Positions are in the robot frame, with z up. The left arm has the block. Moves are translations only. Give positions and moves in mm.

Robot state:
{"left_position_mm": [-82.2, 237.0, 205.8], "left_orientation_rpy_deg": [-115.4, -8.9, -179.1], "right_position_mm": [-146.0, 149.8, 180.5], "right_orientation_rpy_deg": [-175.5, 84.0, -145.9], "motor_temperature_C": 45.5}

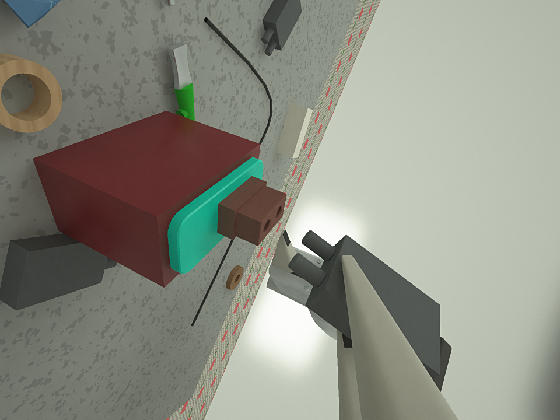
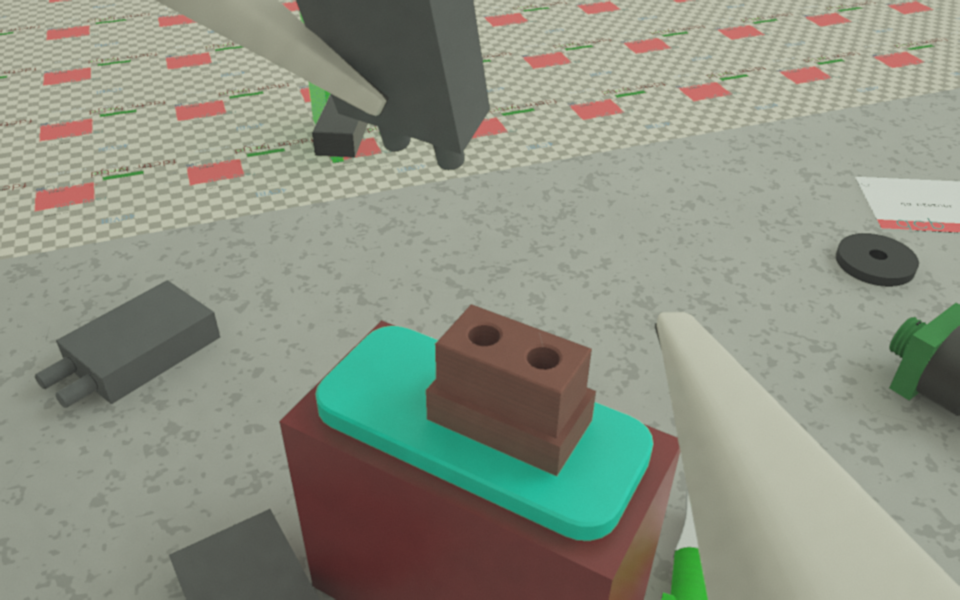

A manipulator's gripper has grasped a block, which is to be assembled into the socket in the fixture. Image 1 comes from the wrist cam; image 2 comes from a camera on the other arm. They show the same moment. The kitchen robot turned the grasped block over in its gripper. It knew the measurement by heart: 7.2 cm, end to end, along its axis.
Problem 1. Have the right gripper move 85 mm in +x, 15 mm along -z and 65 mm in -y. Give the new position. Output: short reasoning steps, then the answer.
Now at [-146.0, 149.8, 180.5]
Move by [85.0, -65.0, -15.0]
x: -146.0 + 85.0 = -61.0
y: 149.8 - 65.0 = 84.8
z: 180.5 - 15.0 = 165.5
Answer: [-61.0, 84.8, 165.5]
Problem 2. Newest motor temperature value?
45.5 C
